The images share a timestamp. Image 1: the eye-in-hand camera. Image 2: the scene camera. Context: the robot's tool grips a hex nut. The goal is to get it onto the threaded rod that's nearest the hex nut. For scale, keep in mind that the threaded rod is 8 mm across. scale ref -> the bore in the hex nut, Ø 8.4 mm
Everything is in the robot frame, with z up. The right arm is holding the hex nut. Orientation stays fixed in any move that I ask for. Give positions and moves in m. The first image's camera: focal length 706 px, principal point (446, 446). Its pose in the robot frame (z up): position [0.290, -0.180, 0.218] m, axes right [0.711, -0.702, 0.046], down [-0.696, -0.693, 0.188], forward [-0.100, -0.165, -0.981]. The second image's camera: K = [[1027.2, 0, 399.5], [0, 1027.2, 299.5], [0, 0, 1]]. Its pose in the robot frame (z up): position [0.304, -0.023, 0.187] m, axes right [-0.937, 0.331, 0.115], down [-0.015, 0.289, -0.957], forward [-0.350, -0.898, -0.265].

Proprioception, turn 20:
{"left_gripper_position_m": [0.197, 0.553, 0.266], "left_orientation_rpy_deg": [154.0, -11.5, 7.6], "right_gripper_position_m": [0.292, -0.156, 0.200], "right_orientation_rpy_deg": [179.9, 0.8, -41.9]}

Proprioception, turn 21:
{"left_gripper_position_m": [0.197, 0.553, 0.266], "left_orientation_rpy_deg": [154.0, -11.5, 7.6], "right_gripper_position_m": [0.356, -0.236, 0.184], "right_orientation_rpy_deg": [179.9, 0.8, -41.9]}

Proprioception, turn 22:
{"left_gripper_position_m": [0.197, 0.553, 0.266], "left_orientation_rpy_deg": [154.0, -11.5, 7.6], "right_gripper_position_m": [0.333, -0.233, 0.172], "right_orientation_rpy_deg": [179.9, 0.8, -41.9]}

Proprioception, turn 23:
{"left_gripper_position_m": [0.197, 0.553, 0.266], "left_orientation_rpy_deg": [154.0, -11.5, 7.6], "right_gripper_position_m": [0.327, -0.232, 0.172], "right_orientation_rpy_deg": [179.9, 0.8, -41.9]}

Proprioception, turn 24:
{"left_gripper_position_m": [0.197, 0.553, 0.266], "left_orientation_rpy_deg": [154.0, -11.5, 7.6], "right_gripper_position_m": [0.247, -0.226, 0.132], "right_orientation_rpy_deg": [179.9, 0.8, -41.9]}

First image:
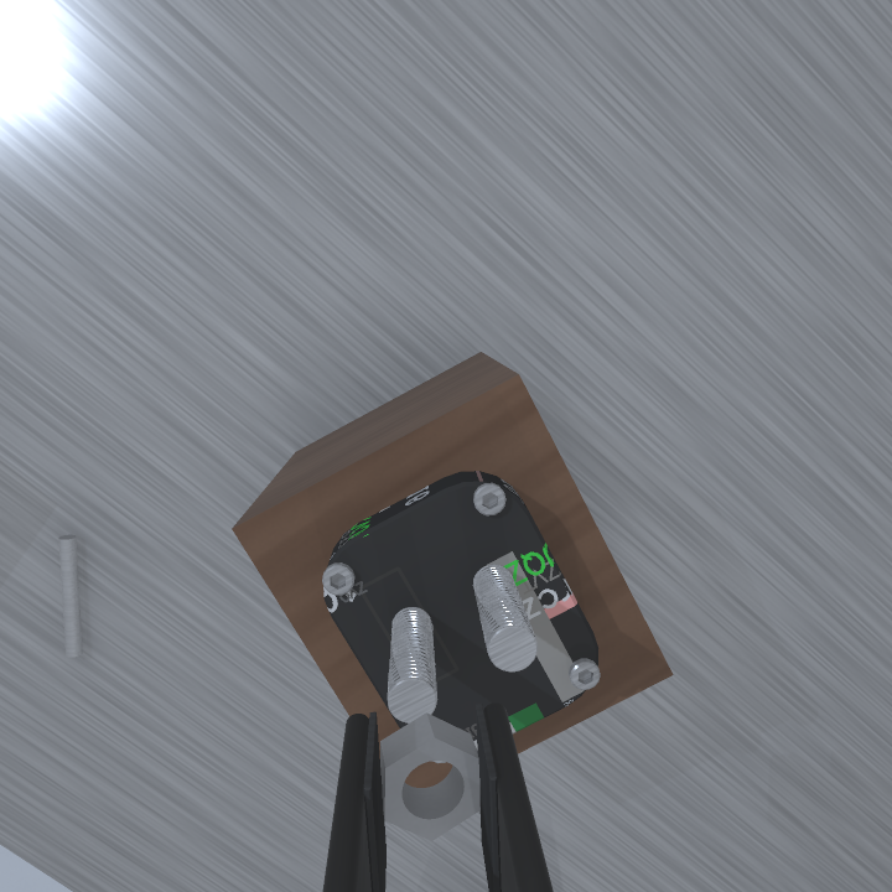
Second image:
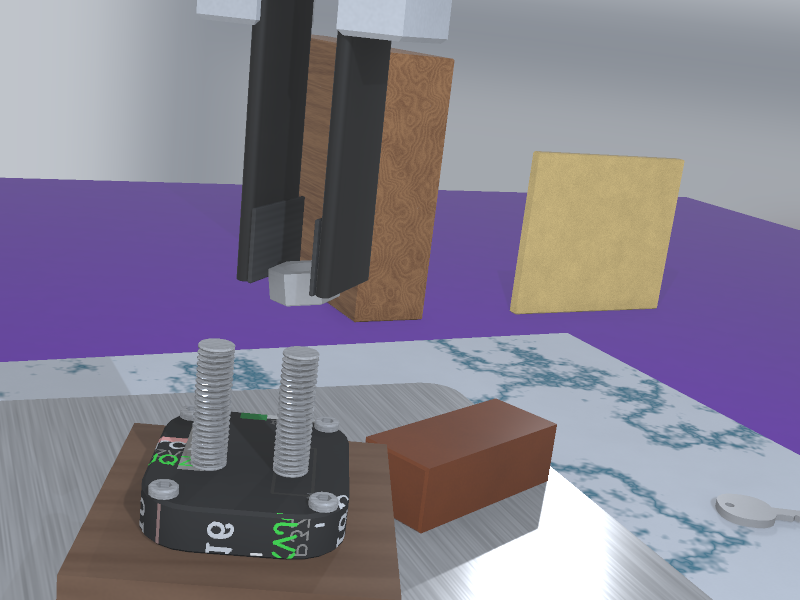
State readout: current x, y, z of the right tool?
[0.247, -0.226, 0.132]
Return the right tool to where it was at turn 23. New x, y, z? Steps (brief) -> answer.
Now at [0.247, -0.226, 0.132]
Move by [0.080, -0.006, 0.040]
x: 0.247 + 0.080 = 0.327
y: -0.226 - 0.006 = -0.232
z: 0.132 + 0.040 = 0.172
Final answer: [0.327, -0.232, 0.172]
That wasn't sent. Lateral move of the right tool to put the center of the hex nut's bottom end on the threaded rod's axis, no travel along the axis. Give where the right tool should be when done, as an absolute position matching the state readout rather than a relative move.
[0.248, -0.223, 0.132]
